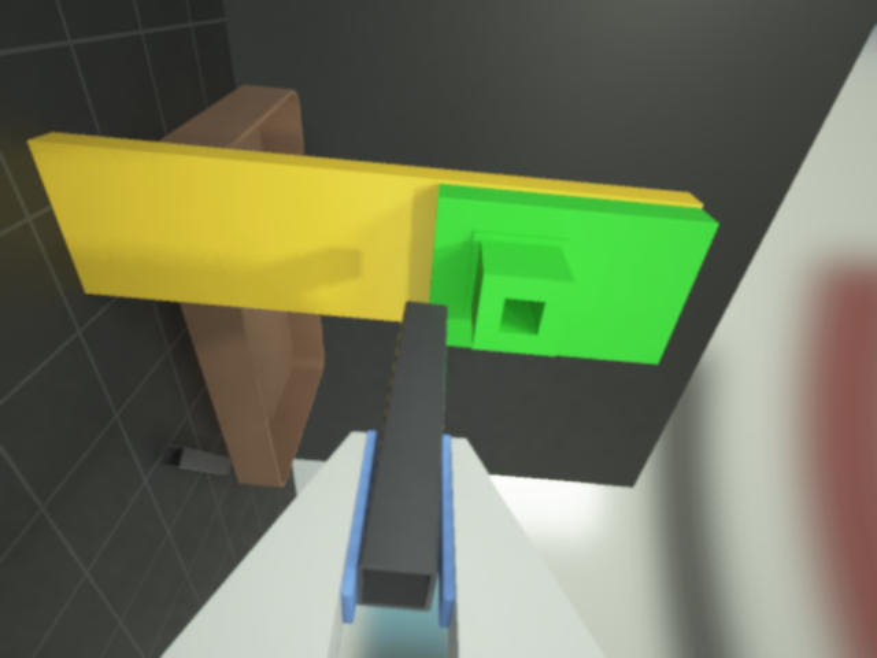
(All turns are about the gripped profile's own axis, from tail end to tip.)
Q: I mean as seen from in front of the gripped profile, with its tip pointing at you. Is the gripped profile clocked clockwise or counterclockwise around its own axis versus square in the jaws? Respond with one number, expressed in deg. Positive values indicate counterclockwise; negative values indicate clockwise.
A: 1.5
